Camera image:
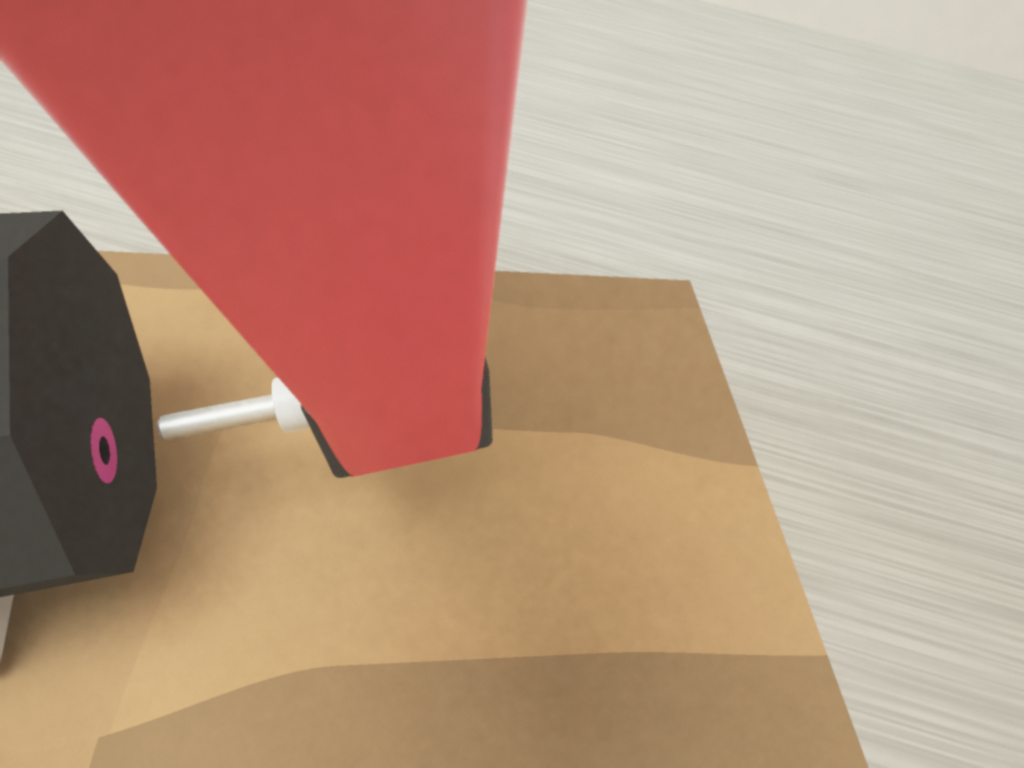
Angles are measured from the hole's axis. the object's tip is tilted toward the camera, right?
no
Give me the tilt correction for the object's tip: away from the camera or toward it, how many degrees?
Toward the camera, 7°
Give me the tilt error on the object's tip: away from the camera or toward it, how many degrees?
Away from the camera, 7°
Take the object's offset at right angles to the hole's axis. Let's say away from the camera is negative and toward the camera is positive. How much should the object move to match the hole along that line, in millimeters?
+0.6 mm
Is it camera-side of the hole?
No.
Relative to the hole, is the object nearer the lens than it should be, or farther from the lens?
Farther
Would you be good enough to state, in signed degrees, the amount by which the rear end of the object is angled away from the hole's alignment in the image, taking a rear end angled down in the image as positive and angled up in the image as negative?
-3°
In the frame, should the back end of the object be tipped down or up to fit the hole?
down
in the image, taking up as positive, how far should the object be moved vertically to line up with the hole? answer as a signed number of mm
-2.1 mm
